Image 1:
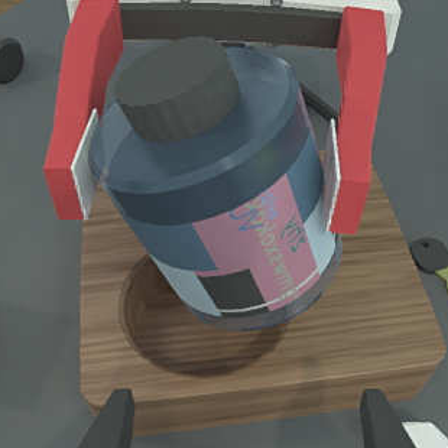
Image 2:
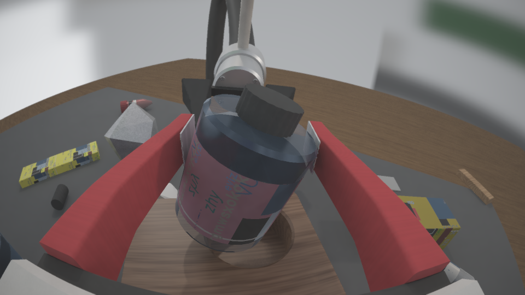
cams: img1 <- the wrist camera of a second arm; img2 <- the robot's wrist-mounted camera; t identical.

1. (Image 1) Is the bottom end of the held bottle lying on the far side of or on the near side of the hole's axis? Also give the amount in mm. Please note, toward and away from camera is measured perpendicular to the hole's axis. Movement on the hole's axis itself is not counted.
3.8 mm to the far side

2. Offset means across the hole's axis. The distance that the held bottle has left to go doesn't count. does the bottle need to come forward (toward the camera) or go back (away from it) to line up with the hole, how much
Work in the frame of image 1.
forward, 3.8 mm

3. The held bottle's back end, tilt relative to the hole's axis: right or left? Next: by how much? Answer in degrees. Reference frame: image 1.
19.1 deg left

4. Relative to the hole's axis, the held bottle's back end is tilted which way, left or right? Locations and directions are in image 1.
Left

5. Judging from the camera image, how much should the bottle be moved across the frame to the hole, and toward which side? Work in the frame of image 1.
18.3 mm toward the left

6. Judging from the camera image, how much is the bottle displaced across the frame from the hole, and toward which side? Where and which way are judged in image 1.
18.3 mm toward the right

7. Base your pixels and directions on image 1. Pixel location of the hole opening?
(204, 299)

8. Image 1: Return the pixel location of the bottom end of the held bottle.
(258, 259)

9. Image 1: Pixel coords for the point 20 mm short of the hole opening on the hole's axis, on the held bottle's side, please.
(203, 265)

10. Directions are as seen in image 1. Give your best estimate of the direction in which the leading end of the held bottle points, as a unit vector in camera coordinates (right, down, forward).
[0.29, 0.49, 0.82]

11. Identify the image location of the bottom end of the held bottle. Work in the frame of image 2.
(221, 214)

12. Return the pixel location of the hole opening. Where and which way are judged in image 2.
(249, 229)

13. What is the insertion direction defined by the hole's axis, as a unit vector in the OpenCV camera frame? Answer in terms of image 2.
[-0.08, 0.86, 0.50]

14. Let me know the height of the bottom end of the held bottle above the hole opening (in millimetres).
19.3

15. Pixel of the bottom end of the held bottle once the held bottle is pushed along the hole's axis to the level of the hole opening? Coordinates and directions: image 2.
(222, 232)

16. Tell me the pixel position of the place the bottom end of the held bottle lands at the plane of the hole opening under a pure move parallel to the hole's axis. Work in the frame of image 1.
(255, 292)
